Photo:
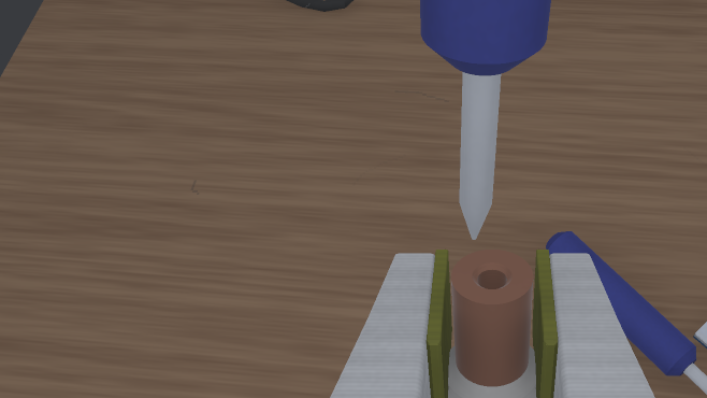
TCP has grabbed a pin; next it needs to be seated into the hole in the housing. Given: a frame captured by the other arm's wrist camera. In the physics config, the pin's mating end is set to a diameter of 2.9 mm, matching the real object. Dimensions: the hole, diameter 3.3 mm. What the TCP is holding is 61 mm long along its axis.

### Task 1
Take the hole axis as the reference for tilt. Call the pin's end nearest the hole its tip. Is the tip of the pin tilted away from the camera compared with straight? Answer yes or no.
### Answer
yes
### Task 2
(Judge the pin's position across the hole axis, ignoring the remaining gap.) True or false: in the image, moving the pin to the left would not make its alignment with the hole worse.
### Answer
False
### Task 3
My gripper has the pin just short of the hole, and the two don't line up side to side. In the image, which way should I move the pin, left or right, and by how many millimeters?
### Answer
Right, 1.8 mm
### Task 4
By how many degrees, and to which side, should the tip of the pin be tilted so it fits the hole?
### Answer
3° to the right
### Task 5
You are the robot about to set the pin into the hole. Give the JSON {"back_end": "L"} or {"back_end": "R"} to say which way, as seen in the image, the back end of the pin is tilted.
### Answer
{"back_end": "R"}
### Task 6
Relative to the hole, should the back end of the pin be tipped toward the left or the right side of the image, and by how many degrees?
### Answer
Toward the left side, 3 degrees
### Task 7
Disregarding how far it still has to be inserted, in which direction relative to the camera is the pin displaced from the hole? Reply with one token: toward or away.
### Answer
toward
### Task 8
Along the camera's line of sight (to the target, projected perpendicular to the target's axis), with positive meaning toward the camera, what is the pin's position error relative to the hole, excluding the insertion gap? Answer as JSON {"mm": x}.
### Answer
{"mm": 6.6}
